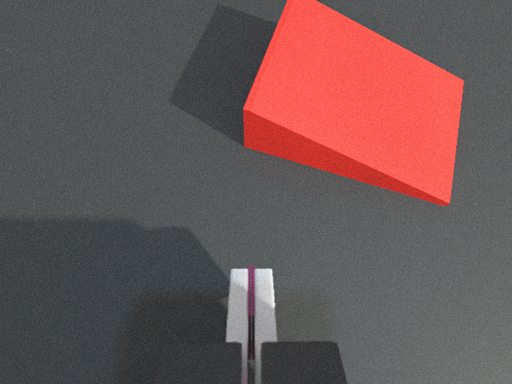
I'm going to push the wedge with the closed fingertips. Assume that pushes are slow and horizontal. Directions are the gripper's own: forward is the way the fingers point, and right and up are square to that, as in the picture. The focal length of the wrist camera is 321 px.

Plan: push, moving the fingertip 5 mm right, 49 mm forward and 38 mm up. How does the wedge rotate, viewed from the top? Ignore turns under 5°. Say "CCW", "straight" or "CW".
CW

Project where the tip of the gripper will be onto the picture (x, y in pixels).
[265, 100]

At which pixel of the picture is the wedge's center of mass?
[338, 95]

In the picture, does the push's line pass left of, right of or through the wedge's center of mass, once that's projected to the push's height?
Left of it
